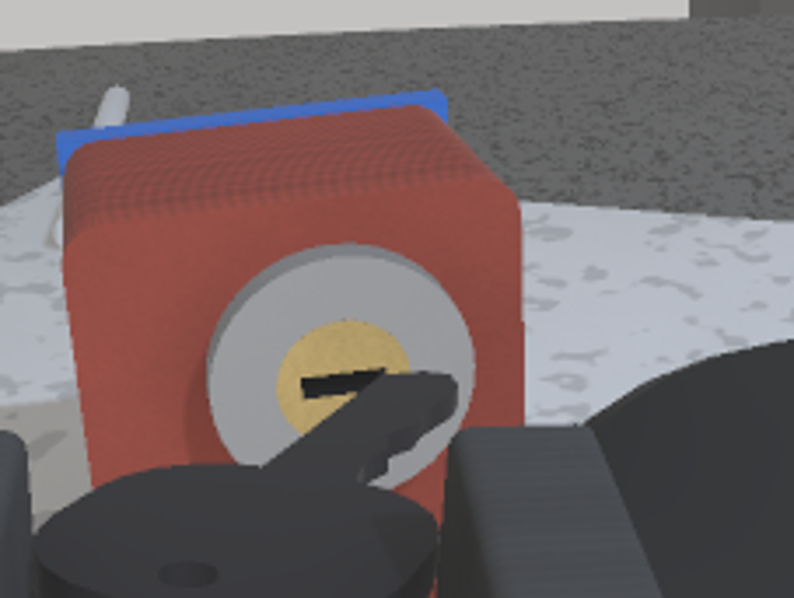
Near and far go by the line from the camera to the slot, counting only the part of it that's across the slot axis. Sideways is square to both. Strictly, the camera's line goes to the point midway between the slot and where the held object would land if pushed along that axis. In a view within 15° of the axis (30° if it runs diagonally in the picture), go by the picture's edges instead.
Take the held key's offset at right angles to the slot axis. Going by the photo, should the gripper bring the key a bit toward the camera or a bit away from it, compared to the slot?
A bit away from the camera, 6 mm.
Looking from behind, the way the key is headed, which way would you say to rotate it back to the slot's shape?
Counterclockwise.
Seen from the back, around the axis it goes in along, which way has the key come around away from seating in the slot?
Clockwise
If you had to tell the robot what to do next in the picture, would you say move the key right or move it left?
I'd say move it left.
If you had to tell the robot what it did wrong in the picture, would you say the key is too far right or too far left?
I'd say it's too far right.
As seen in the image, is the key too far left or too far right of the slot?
Too far right
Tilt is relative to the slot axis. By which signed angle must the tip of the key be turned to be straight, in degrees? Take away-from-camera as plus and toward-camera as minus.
-22°
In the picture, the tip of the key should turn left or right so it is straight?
left
